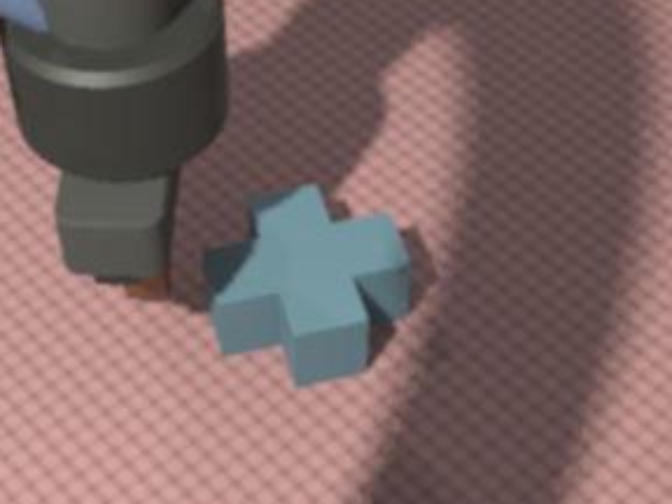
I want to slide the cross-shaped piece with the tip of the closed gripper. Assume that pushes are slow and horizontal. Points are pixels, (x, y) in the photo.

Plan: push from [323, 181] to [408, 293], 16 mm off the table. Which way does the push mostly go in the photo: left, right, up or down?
down

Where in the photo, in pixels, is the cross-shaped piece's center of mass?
[305, 284]

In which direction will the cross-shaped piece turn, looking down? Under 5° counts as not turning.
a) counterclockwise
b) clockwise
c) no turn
b
